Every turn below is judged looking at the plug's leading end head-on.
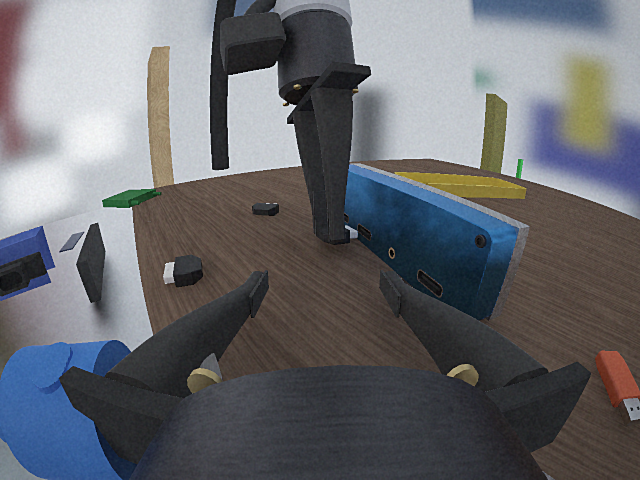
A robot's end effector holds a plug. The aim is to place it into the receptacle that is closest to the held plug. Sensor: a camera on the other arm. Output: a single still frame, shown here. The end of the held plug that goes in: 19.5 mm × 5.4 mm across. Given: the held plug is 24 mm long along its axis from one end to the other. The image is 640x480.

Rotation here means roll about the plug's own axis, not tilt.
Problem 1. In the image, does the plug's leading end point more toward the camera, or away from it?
Away

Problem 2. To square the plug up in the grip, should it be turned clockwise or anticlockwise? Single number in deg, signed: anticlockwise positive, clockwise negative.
-7
